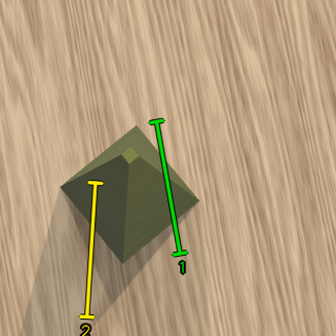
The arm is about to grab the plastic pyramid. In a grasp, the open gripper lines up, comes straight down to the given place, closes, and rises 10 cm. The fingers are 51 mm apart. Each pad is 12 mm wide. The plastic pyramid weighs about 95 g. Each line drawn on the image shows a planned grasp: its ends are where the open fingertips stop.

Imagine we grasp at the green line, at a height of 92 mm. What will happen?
A finger catches its edge, and pushes it aside.
